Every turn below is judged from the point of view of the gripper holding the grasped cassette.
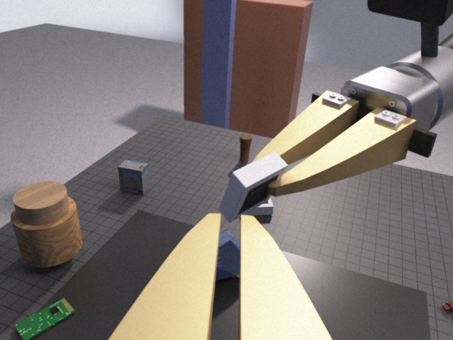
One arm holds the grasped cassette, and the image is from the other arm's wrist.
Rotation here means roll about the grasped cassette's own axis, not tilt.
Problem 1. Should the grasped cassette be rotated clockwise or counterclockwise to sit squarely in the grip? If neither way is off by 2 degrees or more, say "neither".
clockwise
